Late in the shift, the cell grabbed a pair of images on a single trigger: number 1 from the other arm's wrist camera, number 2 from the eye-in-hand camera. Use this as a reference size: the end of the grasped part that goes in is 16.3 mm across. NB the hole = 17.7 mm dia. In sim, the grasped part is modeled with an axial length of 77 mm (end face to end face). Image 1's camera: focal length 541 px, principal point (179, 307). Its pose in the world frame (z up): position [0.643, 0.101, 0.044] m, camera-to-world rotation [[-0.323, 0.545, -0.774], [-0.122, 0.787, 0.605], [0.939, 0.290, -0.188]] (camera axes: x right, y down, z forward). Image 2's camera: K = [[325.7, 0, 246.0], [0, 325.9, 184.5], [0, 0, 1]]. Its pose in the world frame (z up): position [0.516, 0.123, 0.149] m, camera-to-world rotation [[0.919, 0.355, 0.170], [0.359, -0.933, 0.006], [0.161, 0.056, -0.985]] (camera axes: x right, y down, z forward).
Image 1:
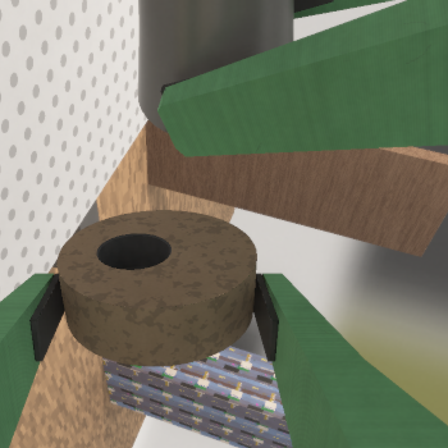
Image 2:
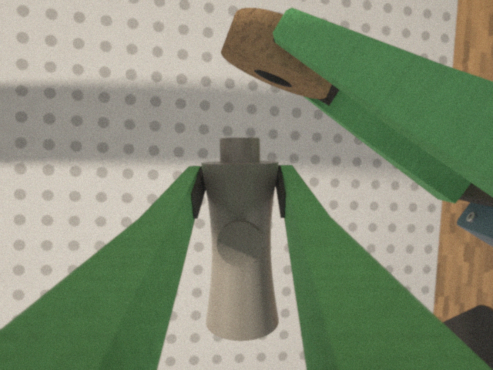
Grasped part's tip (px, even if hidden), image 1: (216, 128)
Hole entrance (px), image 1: (134, 250)
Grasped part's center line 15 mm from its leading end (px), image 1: (215, 64)
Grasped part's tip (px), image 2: (239, 138)
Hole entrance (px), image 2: (273, 78)
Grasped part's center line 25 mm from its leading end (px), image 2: (240, 199)
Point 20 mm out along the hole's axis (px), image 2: (256, 120)
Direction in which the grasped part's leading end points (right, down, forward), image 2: [-0.01, -0.99, -0.12]
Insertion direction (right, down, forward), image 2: [0.38, -0.91, -0.14]
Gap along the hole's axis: 29.7 mm
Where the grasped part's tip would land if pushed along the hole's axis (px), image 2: (268, 66)
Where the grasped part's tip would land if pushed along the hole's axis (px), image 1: (214, 250)
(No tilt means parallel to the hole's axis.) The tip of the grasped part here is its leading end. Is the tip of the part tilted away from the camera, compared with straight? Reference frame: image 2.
Yes
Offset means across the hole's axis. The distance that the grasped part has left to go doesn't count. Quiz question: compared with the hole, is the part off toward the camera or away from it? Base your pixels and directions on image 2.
Toward it
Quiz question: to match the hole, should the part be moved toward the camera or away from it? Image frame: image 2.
Away from it
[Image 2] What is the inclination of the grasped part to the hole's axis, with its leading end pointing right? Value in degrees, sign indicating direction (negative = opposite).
-23
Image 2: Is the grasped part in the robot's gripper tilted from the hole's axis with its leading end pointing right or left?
Left
